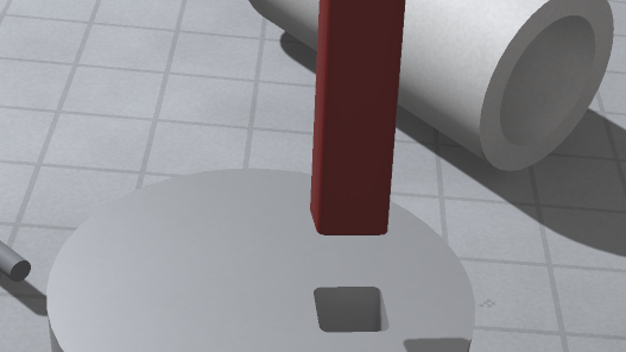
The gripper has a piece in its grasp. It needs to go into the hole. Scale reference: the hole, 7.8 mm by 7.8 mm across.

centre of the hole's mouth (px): (350,308)
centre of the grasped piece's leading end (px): (348,221)
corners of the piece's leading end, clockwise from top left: (308,208), (376,208), (388,235), (317,235)
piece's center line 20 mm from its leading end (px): (359,34)
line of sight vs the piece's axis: 67 deg
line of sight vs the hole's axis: 50 deg
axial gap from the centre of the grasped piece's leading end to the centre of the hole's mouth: 11.1 mm
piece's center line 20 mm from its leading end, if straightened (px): (365,51)
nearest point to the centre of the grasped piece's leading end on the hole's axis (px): (360,228)
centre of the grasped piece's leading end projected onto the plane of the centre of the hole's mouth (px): (339,301)
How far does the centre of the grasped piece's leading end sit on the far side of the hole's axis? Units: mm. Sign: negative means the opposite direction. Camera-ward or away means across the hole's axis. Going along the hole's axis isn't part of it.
1.1
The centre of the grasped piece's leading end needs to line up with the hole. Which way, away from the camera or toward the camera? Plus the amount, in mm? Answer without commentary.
toward, 1.1 mm
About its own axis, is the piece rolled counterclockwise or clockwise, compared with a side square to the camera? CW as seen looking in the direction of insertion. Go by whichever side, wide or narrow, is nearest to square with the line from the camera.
counterclockwise
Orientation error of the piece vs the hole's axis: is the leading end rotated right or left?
right
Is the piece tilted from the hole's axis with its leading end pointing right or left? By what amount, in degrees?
right, 2 deg
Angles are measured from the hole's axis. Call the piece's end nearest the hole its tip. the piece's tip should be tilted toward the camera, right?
no
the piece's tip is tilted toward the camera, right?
yes
